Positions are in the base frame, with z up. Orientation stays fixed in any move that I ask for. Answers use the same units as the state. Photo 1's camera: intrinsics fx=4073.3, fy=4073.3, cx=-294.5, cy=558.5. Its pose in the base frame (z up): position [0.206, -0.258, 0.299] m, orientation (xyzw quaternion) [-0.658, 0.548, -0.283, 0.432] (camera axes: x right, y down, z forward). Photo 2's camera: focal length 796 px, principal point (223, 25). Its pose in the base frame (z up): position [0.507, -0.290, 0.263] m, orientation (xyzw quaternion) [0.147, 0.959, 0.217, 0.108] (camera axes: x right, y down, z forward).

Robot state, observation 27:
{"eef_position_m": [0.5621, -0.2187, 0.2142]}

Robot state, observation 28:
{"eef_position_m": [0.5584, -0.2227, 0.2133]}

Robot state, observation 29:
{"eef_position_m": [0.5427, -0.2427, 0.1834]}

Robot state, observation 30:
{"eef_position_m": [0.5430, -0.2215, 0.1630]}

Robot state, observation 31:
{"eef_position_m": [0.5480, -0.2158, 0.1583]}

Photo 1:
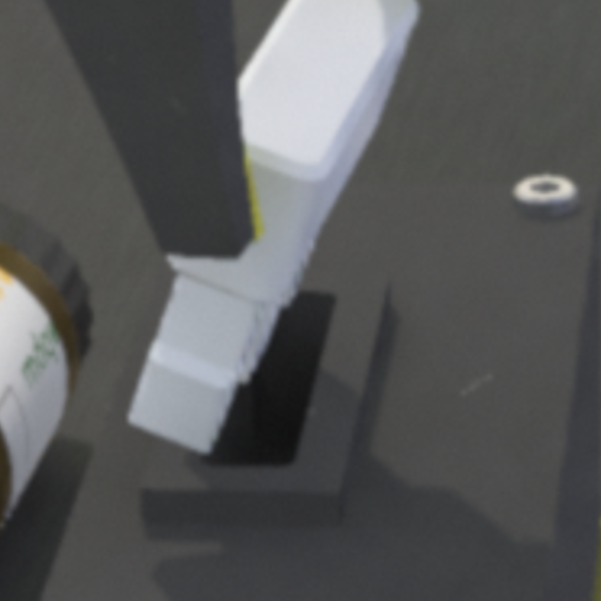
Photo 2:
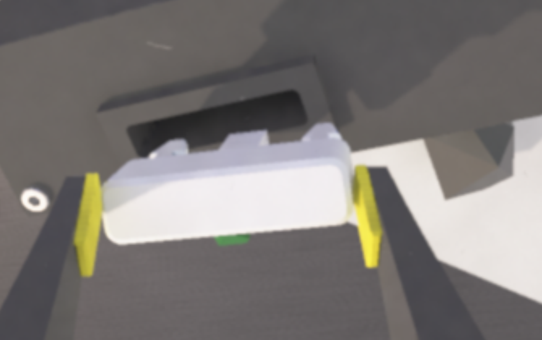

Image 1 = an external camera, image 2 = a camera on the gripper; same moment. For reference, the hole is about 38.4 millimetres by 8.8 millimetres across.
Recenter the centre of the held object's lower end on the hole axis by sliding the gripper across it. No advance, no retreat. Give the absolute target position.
[0.5553, -0.2200, 0.1583]
